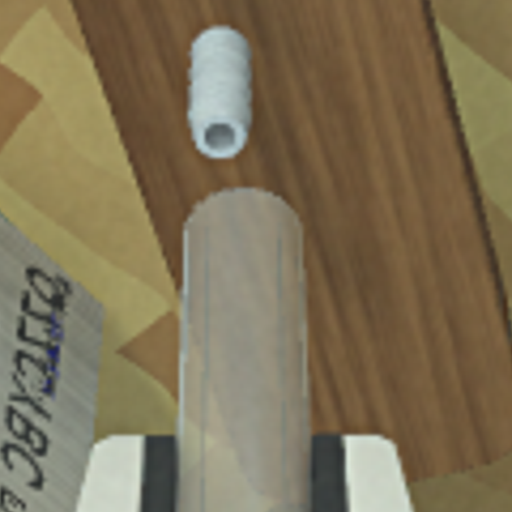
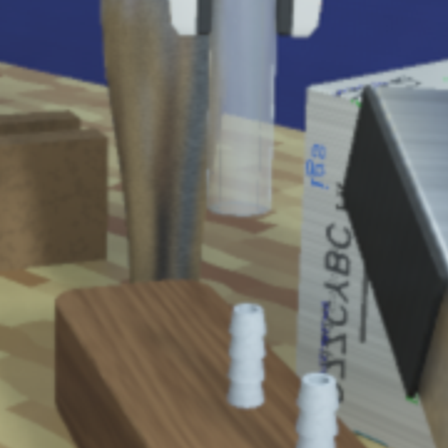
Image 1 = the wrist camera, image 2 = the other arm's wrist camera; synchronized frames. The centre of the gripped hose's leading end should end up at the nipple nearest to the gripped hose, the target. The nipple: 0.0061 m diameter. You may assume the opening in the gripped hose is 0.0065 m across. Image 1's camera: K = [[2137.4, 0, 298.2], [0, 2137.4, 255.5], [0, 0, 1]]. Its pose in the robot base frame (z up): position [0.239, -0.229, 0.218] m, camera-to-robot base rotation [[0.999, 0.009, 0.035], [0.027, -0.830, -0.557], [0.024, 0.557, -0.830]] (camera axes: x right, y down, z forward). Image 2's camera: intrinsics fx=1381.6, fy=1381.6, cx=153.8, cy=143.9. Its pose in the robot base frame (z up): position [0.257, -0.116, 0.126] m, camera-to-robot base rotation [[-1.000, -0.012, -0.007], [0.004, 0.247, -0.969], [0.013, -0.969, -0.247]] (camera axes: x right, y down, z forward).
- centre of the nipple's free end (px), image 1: (219, 136)

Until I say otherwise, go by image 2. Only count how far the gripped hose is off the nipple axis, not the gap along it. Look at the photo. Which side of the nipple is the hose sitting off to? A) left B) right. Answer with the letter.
A
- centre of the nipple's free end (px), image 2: (248, 309)
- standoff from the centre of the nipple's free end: 17.6 mm
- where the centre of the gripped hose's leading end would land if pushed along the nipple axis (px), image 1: (242, 132)
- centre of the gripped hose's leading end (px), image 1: (243, 234)
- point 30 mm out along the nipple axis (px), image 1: (217, 320)
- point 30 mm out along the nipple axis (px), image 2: (253, 134)
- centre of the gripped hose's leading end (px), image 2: (238, 209)
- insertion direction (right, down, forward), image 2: [-0.01, 0.97, 0.25]
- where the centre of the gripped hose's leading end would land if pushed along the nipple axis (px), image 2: (235, 310)
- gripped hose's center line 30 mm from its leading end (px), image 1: (244, 466)
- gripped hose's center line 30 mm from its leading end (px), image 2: (243, 25)

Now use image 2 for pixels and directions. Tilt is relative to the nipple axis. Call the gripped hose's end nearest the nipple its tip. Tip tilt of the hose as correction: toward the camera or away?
As correction, the tip should be tilted 3.3° away from the camera.

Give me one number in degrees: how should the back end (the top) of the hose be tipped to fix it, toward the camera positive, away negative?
+3.3°
